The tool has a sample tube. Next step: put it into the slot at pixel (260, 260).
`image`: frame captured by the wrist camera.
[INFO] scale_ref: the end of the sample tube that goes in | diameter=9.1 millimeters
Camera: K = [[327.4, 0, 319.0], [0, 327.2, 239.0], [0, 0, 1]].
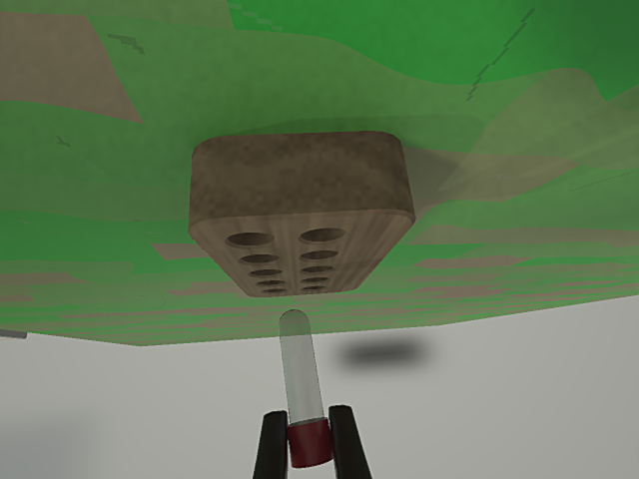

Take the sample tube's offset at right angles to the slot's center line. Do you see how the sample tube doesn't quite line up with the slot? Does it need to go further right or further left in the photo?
It needs to go further left.
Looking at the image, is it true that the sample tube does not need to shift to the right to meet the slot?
Yes
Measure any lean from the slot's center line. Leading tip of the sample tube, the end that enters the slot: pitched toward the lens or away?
Away
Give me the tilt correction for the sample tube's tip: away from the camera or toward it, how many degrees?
Toward the camera, 5°
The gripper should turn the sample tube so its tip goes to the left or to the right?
So the tip goes to the right.
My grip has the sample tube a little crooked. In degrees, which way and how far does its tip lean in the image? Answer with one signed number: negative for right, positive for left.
5°
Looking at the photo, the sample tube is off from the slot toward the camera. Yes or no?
No
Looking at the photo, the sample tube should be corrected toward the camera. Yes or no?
Yes
